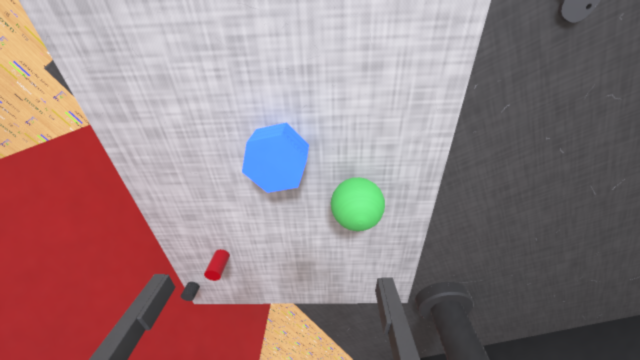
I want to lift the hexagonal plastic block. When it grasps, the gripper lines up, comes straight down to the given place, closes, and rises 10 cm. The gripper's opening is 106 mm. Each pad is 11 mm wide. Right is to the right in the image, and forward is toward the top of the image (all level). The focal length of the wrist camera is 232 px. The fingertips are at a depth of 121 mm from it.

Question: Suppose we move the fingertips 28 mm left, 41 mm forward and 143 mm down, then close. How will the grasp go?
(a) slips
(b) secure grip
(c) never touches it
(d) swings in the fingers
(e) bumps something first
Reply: c
